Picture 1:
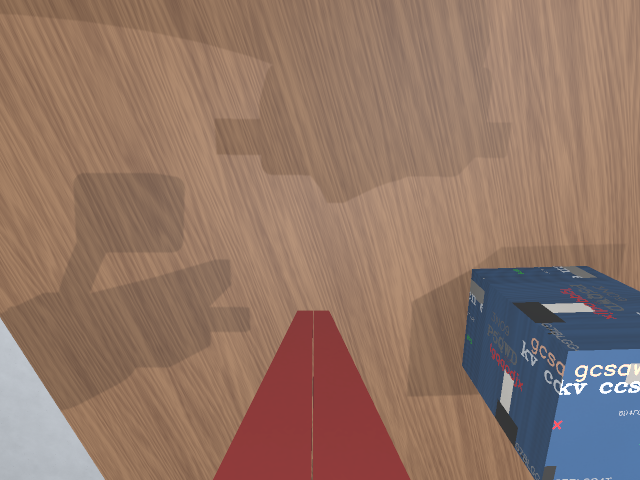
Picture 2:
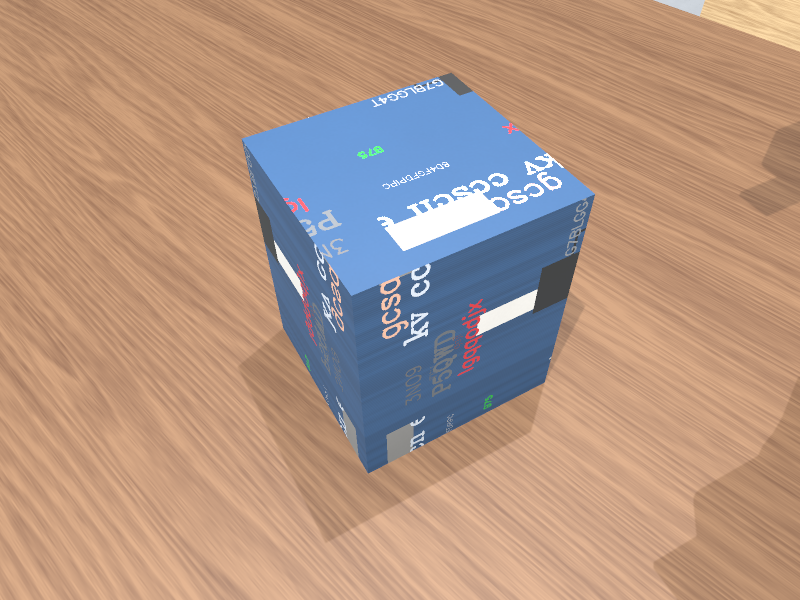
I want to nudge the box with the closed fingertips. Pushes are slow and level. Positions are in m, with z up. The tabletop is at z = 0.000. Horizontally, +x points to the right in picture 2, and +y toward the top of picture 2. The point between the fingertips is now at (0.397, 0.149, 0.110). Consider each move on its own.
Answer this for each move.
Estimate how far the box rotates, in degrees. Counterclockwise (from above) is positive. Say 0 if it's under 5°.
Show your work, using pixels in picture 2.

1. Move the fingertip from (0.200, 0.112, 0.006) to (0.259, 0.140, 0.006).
Center of mass: (409, 273)
Path: (223, 417) to (410, 344)
Looking along the push, its line passes 0.001 m right of the center of mass.
That leaves almost no lever to turn it.
Answer: 0

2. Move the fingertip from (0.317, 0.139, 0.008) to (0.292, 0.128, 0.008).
Center of mass: (409, 273)
Path: (584, 342) to (512, 371)
Looking along the push, its line passes 0.026 m left of the center of mass.
Pushing on the left turns it clockwise.
Answer: -18

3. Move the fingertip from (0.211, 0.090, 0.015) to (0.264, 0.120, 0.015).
Center of mass: (409, 273)
Path: (242, 466) to (428, 377)
Looking along the push, its line passes 0.020 m right of the center of mass.
Pushing on the right turns it counterclockwise.
Answer: 26

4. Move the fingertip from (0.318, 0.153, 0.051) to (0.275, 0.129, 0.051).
Center of mass: (409, 273)
Path: (607, 220) to (470, 279)
Looking along the push, its line passes 0.019 m left of the center of mass.
Pushing on the left turns it clockwise.
Answer: -19

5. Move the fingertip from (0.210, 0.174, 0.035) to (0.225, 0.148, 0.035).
Center of mass: (409, 273)
Path: (268, 213) to (304, 268)
Looking along the push, its line passes 0.025 m right of the center of mass.
Pushing on the right turns it counterclockwise.
Answer: 12

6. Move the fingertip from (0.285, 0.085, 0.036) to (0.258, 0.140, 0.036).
Center of mass: (409, 273)
Path: (516, 442) to (409, 285)
The line of the push goes through the center of mass.
That leaves almost no lever to turn it.
Answer: 0
